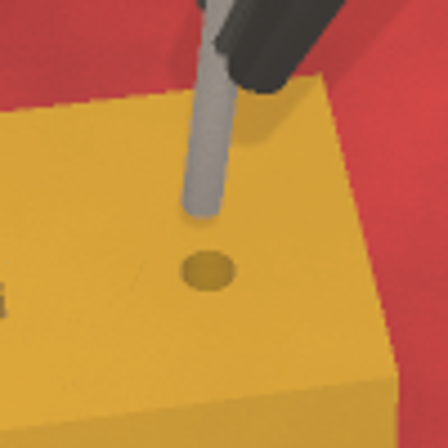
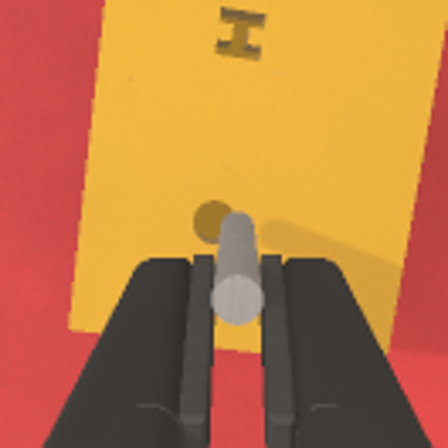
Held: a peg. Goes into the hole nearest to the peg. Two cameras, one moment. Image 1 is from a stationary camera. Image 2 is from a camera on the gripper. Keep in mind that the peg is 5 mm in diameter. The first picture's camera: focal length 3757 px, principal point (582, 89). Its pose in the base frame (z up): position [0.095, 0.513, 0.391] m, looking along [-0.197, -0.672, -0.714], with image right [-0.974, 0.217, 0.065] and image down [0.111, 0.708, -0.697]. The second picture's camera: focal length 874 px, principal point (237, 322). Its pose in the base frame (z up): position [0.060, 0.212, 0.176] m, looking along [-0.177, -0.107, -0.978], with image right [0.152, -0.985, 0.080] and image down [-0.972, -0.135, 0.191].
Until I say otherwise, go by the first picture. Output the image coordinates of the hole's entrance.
(208, 270)

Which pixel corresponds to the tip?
(201, 202)

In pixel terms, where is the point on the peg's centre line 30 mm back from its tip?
(222, 41)

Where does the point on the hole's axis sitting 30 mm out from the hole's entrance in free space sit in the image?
(206, 104)

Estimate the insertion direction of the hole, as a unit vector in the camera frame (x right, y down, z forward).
[-0.07, 0.70, 0.71]

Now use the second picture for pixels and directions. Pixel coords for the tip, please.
(237, 228)

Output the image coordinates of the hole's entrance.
(214, 222)

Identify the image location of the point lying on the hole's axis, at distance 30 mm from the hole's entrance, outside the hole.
(227, 241)

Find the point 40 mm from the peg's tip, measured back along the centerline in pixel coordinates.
(237, 287)

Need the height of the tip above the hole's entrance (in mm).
9.6 mm

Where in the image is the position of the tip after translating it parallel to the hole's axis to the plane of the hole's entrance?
(232, 223)

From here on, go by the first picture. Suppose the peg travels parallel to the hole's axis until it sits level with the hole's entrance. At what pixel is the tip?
(202, 254)

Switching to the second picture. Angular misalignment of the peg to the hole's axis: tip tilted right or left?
Right

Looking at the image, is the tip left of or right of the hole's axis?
Right

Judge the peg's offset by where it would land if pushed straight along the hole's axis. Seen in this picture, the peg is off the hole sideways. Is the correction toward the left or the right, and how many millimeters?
Toward the left, 2.9 mm

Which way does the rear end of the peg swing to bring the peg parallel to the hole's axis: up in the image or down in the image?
Up

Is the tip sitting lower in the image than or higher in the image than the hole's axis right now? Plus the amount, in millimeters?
Lower, 0.1 mm

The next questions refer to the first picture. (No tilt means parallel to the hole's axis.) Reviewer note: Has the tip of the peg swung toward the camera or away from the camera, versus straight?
The tip has swung 3° away from the camera.

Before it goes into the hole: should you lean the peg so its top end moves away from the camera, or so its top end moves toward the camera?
away

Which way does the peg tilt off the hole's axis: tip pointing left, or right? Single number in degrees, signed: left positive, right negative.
5

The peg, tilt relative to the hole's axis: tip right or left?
Left
